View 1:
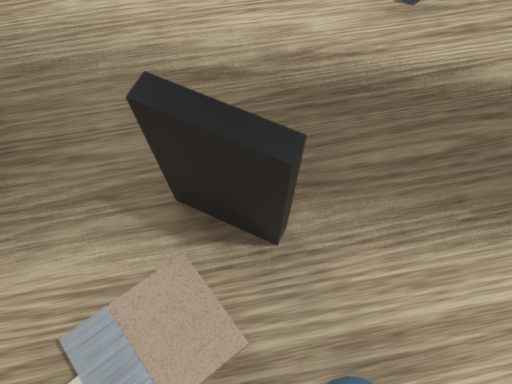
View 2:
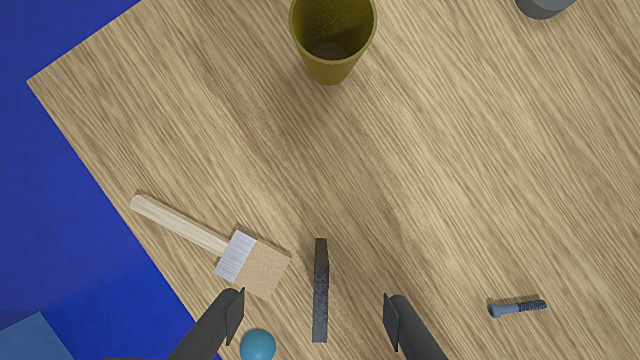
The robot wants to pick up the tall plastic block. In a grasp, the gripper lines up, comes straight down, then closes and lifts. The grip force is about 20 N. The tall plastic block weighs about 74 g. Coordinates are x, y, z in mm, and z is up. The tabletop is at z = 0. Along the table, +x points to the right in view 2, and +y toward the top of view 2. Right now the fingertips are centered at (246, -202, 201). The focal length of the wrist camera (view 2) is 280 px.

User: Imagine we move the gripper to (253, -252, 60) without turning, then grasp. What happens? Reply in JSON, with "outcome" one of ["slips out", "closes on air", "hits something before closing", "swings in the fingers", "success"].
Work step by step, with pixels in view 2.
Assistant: Open fingertips: (289, 284) and (356, 287)
Their height above the table: 60 mm
Way in: clear.
The fingers overlap it by 39 mm from their tips.
Width at the pads: 13 mm
Once gripped, the pads press on it head-on.
Weight: about 74 g
Center of mass: (320, 281), 0 mm horizontally from the middle of where it's gripped
The pads can hold that.
Answer: {"outcome": "success"}
